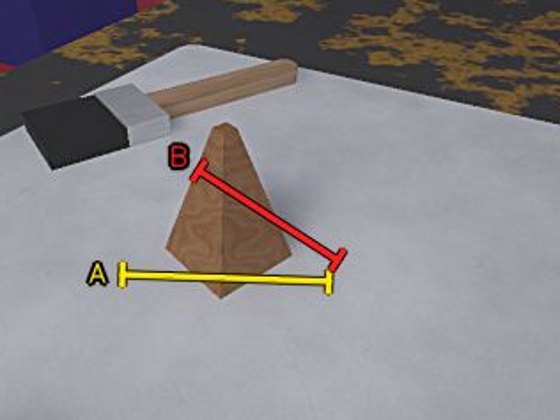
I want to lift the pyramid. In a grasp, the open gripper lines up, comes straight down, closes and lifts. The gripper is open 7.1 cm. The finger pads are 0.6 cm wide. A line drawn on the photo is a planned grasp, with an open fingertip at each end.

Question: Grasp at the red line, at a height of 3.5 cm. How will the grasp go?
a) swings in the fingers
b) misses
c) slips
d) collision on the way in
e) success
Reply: e
